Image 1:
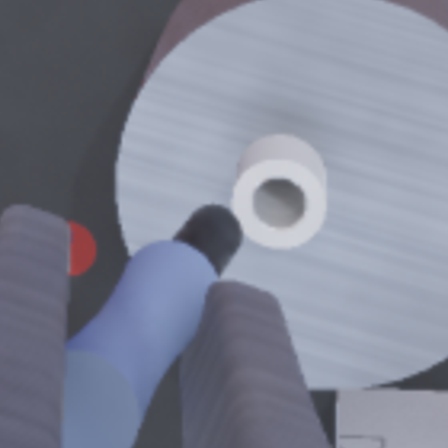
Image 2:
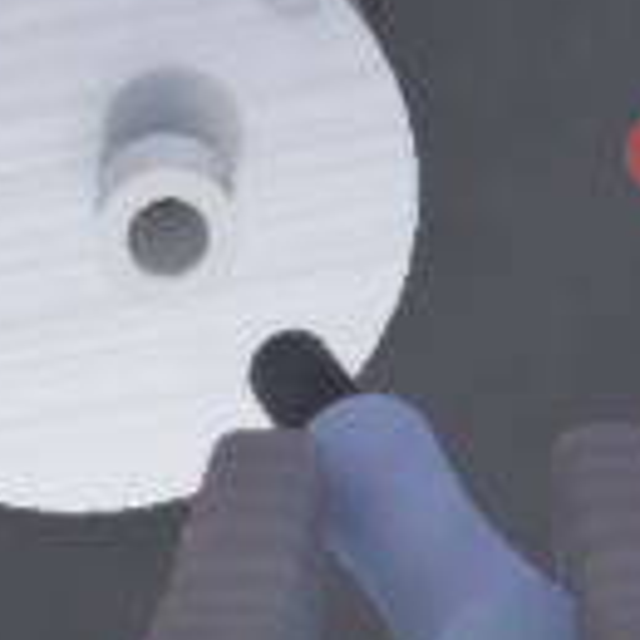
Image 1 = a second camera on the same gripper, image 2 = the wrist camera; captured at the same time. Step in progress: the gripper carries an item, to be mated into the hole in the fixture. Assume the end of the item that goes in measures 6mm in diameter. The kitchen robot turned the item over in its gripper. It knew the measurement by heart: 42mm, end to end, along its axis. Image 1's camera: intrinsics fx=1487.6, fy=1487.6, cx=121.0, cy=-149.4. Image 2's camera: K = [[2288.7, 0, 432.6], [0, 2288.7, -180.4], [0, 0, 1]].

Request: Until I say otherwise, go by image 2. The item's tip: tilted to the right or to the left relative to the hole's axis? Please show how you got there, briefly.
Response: Tip at (288,368)
30 mm back along its center line: (434,566)
If it were straight, that would be at (334,588)
The difference has a component of 102.3 px to the right
At about 18.09 px/mm, that's 102.3 / 18.09 = 5.7 mm
Its back end leans asin(5.7 / 30) = 11° that way, so its tip points to the left
Final answer: left
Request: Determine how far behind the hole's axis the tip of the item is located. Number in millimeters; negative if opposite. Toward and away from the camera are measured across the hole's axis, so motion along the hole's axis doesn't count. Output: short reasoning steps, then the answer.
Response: Image 2: tip at (288,368), hole at (168,238)
Image 1: tip at (215,231), hole at (278,204)
Let g be the gap along the axis, d the offset away from image 2's camera, and s the offset to the right in image 2
s ≈ 7.1 mm
In image 2 it looks 9.6 mm out along the axis: 0.35 g + 0.94 d - 0.05 s = 9.6
In image 1 it looks 3.4 mm out along the axis: 0.37 g - 0.91 d - 0.19 s = 3.4
Solving: g = 20.3 mm, d = 3.0 mm
Final answer: 3.0
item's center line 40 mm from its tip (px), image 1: (89,398)
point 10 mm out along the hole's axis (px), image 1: (276,238)
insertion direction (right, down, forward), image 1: [0.13, -0.15, 0.98]
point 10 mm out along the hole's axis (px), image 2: (172,287)
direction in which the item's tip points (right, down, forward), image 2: [-0.33, -0.14, 0.93]
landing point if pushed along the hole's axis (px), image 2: (266,261)
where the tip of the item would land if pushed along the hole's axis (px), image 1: (228,162)
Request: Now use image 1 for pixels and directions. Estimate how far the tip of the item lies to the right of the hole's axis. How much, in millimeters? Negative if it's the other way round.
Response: -6.5
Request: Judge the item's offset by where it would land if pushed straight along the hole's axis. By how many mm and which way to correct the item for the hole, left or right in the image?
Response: 6.5 mm right
